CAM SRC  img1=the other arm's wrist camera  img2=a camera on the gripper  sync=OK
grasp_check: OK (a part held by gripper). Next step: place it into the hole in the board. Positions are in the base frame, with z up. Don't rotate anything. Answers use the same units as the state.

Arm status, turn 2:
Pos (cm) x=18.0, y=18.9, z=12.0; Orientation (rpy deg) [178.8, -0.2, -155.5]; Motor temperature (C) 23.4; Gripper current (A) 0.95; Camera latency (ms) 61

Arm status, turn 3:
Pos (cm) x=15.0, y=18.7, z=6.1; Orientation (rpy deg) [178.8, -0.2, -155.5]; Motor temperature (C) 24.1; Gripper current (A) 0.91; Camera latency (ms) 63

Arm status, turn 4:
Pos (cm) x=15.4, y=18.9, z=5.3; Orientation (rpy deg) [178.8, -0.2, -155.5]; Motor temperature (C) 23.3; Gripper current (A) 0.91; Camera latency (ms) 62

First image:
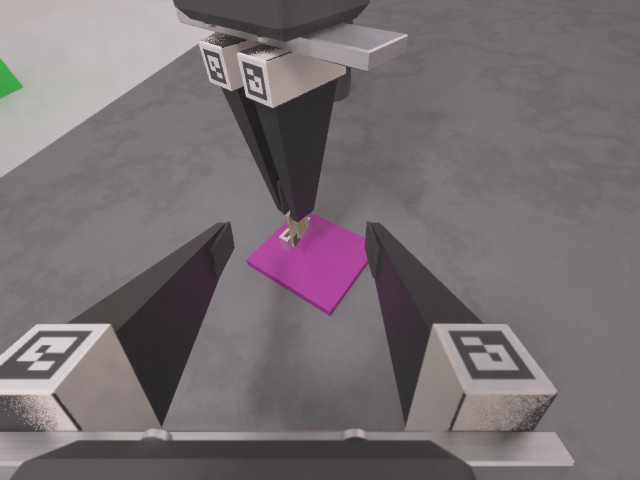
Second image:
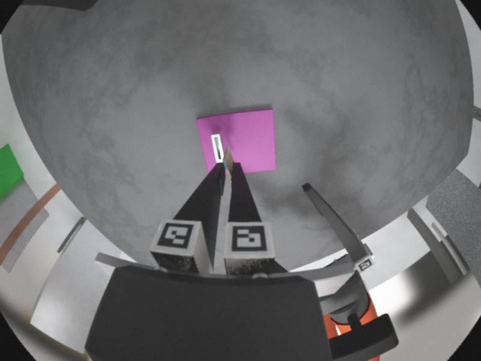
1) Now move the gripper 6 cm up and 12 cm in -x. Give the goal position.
x=3.4, y=18.9, z=11.3
